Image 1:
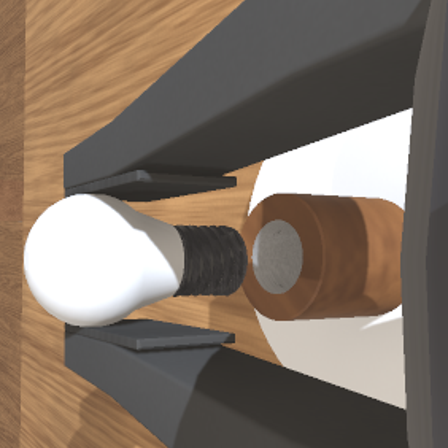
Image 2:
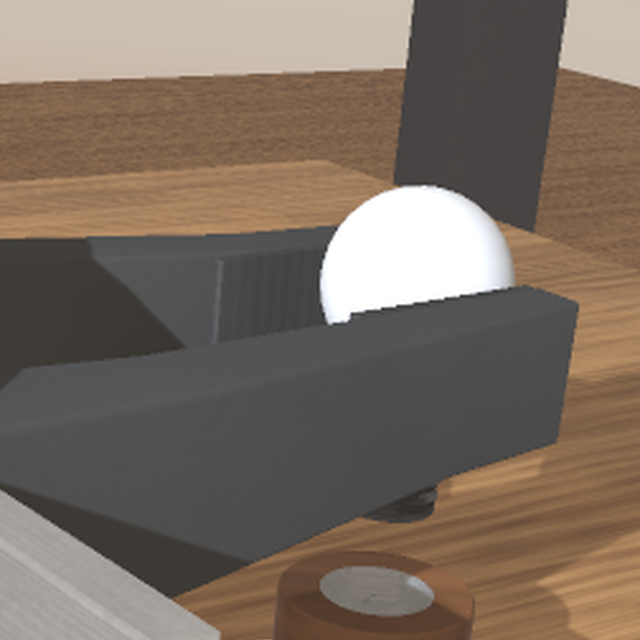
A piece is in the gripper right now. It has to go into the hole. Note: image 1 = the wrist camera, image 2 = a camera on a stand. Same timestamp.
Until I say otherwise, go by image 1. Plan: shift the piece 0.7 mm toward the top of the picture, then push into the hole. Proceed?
Not yet. Swing the piece's back end 3° nearer to the camera, pivoting on its leading end. Then make that move, and guide it straight in.
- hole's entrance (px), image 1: (276, 257)
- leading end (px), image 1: (228, 260)
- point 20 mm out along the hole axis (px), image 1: (194, 257)
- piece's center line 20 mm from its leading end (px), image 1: (136, 260)
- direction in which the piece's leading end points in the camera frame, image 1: [0.93, -0.01, 0.38]
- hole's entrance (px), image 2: (376, 590)
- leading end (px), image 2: (382, 504)
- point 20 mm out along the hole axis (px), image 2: (393, 449)
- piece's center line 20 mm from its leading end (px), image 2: (405, 356)
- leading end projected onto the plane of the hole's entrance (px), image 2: (372, 588)
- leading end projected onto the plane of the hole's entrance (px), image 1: (276, 260)

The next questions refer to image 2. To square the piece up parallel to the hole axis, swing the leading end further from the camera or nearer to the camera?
further

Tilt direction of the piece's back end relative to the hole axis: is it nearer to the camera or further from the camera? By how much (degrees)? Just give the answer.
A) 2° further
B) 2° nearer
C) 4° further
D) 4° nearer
A

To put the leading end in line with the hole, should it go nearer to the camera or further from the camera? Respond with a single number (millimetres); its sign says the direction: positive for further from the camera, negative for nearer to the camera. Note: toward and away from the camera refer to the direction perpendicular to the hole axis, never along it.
-0.5
